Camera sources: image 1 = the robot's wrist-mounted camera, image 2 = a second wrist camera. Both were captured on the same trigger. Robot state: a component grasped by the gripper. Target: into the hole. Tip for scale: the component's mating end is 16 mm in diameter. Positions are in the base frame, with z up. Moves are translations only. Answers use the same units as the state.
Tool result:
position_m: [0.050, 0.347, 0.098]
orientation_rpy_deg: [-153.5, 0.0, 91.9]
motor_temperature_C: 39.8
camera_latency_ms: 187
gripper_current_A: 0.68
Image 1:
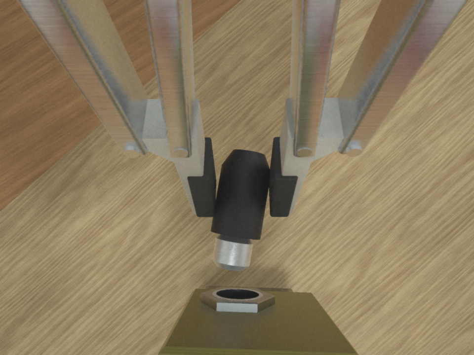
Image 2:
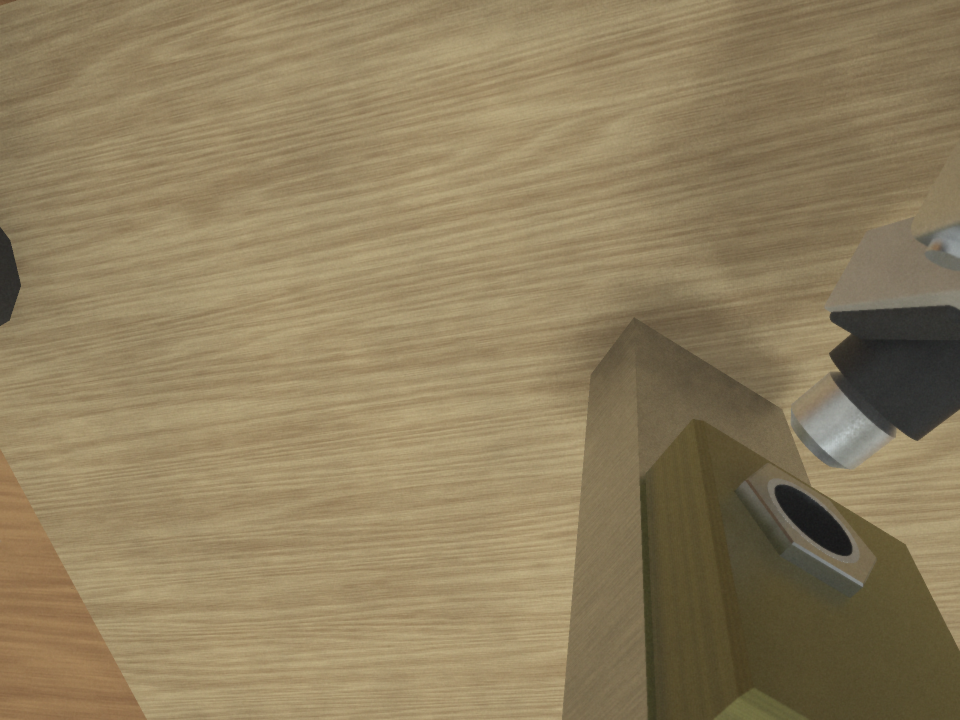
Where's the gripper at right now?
[0.050, 0.347, 0.098]
